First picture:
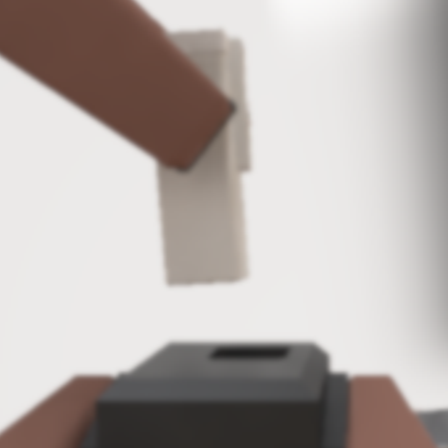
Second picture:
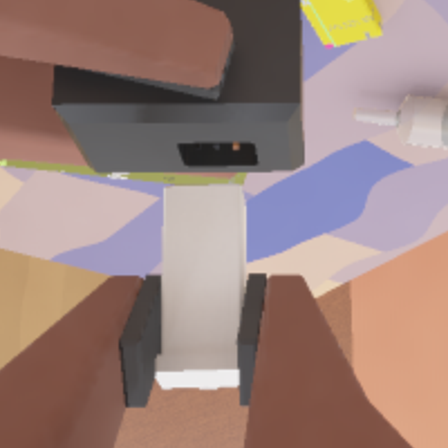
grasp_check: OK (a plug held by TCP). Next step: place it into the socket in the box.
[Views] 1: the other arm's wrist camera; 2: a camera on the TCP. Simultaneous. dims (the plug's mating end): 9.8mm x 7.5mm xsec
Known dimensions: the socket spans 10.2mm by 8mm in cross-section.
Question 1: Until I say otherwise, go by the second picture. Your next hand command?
Tilt the plug's back end 4 deg away from the viewer, pivoting on its tip. Shift the plug 2 mm to the right and 4 mm away from the viewer. Then guide it straight in.
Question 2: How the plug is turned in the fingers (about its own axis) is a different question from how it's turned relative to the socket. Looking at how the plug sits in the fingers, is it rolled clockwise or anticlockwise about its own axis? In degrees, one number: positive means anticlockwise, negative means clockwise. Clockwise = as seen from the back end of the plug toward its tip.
0
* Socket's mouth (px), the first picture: [250, 352]
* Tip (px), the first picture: [209, 282]
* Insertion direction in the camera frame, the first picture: [0.00, 0.99, 0.16]
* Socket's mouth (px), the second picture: [218, 154]
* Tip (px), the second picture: [205, 195]
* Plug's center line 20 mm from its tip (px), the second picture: [204, 347]
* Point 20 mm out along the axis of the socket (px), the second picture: [215, 299]
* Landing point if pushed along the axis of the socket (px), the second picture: [207, 142]
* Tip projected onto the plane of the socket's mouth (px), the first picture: [211, 353]
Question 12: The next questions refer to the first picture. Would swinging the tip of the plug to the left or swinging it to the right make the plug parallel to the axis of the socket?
Left
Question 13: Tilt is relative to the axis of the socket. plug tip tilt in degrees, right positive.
3
